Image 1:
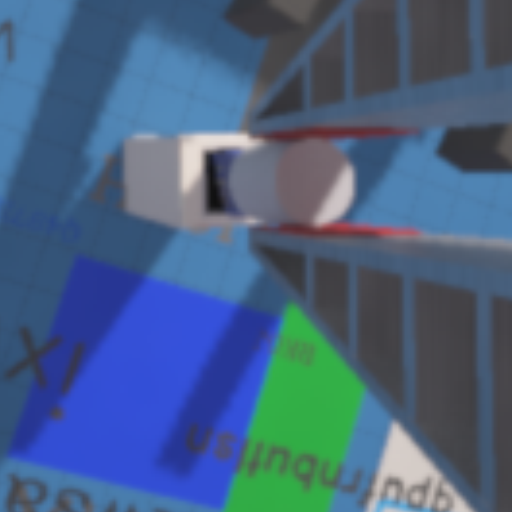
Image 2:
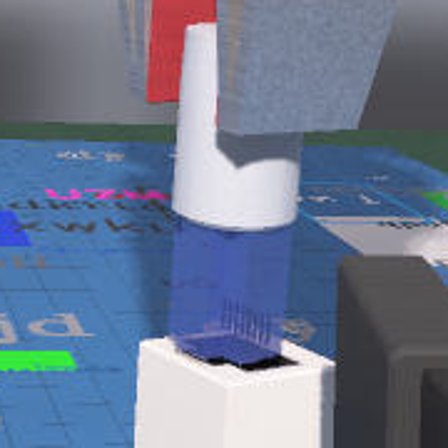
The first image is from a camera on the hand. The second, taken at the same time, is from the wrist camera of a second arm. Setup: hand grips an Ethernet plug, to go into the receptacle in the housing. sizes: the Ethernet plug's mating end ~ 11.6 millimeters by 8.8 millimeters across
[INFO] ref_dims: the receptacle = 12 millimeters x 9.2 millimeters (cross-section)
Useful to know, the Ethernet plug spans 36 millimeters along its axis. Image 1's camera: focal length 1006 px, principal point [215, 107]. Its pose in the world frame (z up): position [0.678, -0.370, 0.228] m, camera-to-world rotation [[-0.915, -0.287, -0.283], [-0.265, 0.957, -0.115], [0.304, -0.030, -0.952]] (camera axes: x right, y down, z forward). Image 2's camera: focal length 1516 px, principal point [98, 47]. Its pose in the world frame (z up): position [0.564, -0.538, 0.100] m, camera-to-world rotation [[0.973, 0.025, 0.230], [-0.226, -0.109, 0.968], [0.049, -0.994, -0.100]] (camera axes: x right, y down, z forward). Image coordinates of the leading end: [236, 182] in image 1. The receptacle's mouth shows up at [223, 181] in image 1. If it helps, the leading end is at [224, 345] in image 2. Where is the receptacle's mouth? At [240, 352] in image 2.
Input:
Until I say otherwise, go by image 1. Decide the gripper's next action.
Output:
Swing the Ethernet plug's back end 2° toward the bottom of the picture, pivoting on its leading end. Roll it 9° clockwise, as seen from its back end. Shift the Ethernet plug 2 mm to the near side. Then guide it straight in.
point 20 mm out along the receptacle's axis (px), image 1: [260, 185]
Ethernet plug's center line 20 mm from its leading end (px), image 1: [276, 181]
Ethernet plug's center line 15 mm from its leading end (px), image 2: [233, 216]
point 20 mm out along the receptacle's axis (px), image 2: [251, 178]
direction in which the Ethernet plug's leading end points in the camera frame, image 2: [-0.06, 0.99, 0.14]
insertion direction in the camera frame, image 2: [-0.05, 0.99, 0.10]
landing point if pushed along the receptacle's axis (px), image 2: [223, 353]
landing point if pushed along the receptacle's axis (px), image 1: [234, 181]
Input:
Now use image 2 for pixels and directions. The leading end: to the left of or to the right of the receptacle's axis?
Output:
left
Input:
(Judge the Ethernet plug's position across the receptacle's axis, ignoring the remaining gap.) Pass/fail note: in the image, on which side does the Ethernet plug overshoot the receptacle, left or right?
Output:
Left
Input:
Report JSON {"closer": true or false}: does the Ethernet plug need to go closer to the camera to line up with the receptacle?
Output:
{"closer": false}
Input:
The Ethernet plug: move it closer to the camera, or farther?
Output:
Farther
